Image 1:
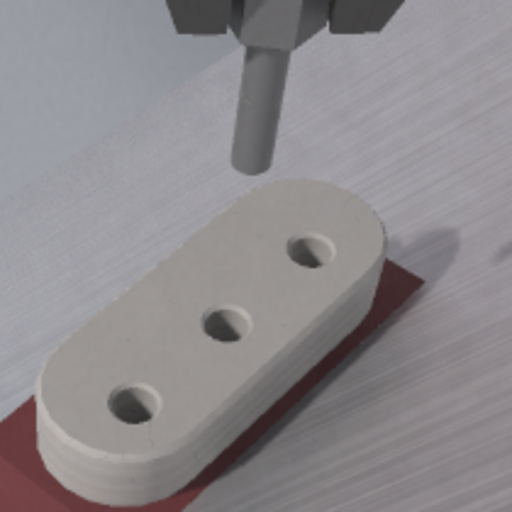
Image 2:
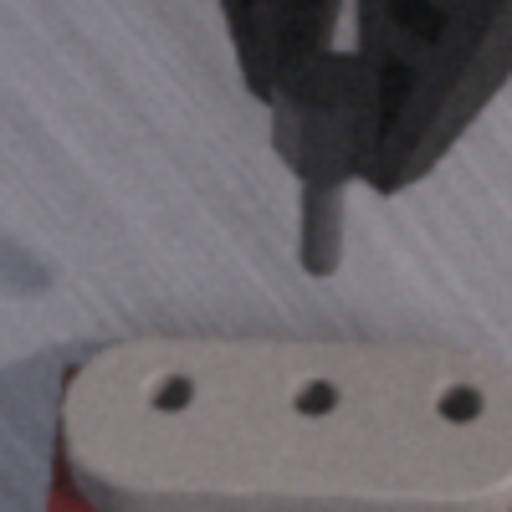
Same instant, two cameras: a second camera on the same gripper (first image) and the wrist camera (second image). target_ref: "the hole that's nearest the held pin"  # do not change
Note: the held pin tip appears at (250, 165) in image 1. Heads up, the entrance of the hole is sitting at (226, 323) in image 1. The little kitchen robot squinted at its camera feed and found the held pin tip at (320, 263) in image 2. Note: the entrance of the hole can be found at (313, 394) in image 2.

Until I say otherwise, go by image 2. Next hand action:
It's lined up and straight, so push it straight in.
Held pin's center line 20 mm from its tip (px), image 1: (273, 15)
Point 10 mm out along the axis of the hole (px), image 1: (234, 271)
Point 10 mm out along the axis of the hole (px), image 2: (315, 351)
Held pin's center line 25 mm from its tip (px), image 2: (326, 110)
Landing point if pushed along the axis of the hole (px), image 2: (314, 395)
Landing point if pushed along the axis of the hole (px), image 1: (225, 323)
